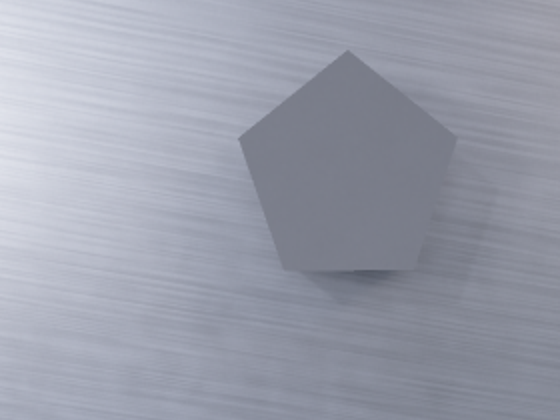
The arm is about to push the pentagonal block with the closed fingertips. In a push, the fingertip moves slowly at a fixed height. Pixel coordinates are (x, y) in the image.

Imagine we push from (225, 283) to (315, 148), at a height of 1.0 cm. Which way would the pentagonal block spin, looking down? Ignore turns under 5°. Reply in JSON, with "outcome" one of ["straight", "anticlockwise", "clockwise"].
{"outcome": "clockwise"}
